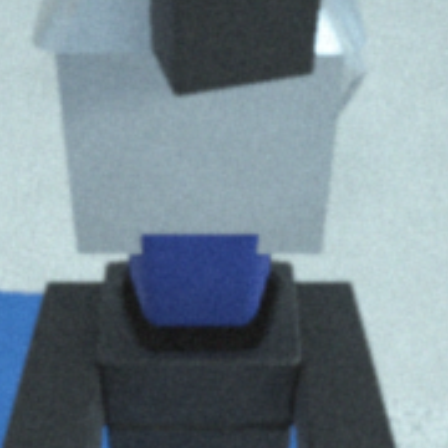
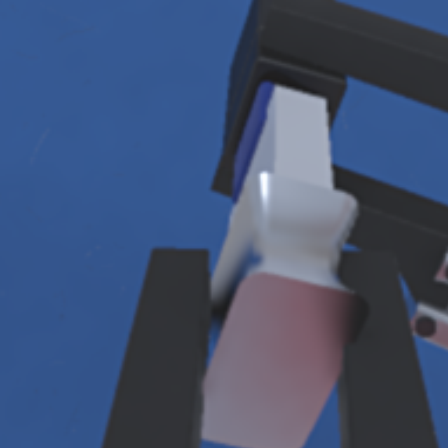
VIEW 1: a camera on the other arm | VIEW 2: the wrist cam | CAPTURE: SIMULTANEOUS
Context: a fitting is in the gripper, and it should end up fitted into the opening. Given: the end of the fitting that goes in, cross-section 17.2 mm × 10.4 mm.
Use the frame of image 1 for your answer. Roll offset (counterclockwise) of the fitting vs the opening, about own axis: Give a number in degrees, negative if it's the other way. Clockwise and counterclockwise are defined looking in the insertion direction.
0.0

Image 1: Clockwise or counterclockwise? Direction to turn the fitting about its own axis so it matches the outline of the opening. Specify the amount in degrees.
0.0°

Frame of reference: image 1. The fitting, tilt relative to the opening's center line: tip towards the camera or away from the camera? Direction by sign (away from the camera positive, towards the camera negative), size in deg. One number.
-0.2

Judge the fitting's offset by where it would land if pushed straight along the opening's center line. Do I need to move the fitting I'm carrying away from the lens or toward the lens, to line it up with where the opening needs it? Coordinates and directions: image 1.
I need to move it toward the lens.

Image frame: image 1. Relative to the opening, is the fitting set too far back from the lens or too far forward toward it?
Too far back from the lens, 1.2 mm.
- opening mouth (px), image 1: (199, 308)
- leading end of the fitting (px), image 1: (199, 294)
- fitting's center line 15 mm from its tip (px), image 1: (199, 199)
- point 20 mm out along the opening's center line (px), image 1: (199, 179)
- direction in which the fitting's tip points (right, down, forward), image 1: [0.00, 0.70, 0.71]
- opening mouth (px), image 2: (282, 126)
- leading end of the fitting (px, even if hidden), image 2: (276, 128)
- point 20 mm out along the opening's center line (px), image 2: (283, 190)
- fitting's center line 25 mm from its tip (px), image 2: (275, 210)
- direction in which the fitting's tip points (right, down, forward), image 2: [0.00, -0.58, 0.81]
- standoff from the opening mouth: 1.1 mm
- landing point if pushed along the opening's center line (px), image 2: (276, 124)
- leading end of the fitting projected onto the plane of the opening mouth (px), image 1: (199, 300)

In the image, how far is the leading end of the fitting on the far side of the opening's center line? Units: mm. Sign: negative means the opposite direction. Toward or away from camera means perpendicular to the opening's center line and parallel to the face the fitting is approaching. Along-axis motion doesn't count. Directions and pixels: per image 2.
-0.4

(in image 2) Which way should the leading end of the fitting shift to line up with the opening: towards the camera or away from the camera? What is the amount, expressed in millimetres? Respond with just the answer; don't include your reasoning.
0.4 mm away
